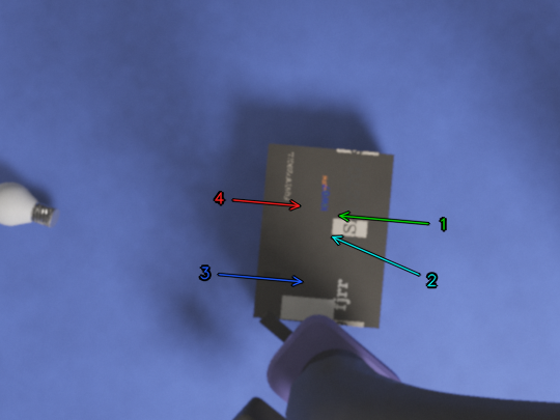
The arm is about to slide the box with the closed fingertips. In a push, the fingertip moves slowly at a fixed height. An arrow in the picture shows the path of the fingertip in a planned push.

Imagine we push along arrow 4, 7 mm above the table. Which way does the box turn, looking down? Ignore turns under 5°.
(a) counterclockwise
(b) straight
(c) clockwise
c

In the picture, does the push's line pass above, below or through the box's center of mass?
Above it

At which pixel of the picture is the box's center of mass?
(323, 236)

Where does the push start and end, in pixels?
From (233, 200) to (299, 205)
